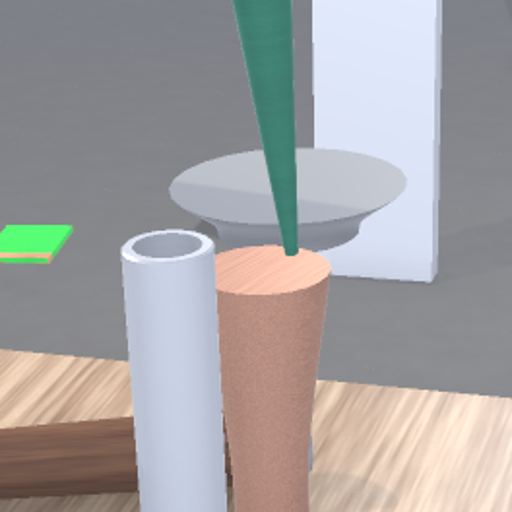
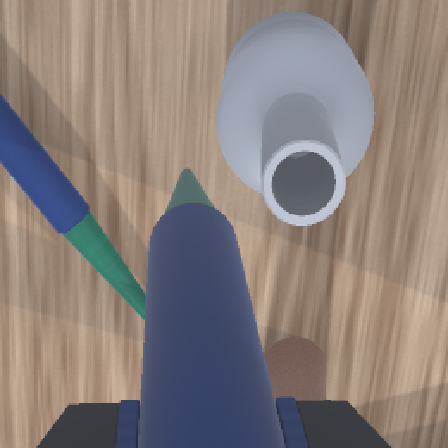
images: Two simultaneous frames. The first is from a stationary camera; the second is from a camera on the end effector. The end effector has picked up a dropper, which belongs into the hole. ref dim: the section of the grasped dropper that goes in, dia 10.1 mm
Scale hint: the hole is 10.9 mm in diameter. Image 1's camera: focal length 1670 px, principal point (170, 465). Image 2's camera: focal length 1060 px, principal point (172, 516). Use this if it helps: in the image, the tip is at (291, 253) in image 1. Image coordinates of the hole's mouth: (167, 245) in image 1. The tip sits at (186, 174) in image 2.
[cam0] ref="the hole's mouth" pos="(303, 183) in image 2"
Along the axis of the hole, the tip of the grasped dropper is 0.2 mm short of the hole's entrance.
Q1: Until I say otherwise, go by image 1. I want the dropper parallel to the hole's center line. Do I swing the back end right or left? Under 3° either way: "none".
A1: Right
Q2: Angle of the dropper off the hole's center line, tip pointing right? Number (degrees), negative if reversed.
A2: 5
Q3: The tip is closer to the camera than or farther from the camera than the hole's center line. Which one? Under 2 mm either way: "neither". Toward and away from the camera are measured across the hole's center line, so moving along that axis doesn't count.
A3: Closer
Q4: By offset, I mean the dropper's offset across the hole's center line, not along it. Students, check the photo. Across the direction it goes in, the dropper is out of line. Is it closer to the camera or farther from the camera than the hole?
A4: Closer
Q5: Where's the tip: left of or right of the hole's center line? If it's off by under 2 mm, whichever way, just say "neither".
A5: Right
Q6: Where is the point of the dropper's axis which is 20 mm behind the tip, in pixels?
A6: (276, 124)
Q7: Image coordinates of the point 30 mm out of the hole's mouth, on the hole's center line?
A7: (155, 50)
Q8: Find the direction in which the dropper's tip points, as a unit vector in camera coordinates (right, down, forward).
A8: [0.14, 0.87, 0.47]
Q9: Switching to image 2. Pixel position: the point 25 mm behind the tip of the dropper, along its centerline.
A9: (189, 206)
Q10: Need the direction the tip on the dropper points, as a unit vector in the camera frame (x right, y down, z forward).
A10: [0.00, -0.48, 0.88]
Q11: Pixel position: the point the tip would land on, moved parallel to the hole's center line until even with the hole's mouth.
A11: (186, 173)
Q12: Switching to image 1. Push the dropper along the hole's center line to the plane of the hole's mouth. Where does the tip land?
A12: (291, 255)
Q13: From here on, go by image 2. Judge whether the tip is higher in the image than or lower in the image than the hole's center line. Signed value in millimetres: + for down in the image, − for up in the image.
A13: -1.3
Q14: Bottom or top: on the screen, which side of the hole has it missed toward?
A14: top
